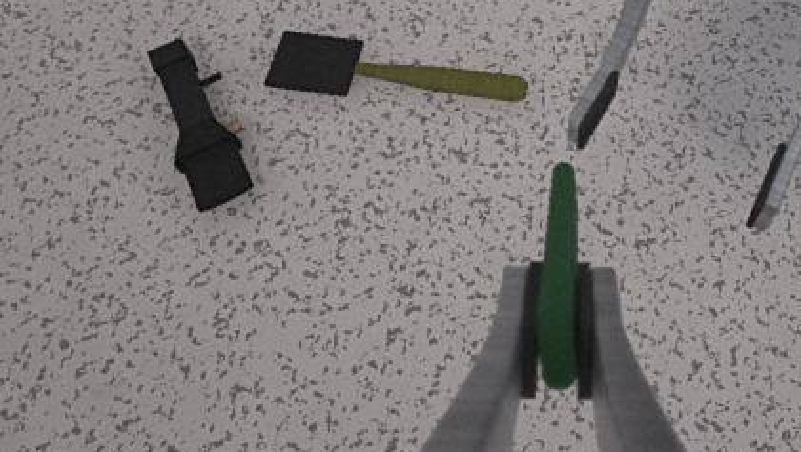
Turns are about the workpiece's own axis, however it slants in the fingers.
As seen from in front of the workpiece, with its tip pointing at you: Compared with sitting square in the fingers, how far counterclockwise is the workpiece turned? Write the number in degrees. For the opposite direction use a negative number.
-7
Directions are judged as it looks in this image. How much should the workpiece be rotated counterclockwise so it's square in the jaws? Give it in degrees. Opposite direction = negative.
-7
